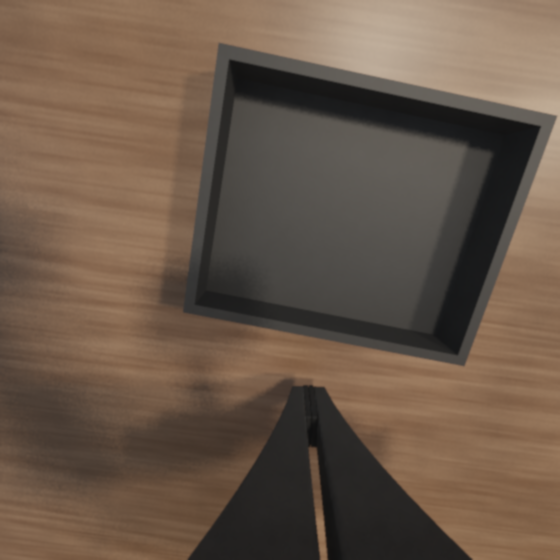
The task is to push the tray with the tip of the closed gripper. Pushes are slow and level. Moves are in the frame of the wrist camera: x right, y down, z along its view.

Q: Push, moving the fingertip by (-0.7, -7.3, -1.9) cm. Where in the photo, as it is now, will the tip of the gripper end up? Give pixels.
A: (294, 223)

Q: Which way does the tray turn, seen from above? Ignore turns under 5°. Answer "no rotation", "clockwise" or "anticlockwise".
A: clockwise

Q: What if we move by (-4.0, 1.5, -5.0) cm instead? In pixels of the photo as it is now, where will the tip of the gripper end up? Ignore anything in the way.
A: (183, 511)

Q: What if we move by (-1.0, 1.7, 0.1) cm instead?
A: (284, 437)
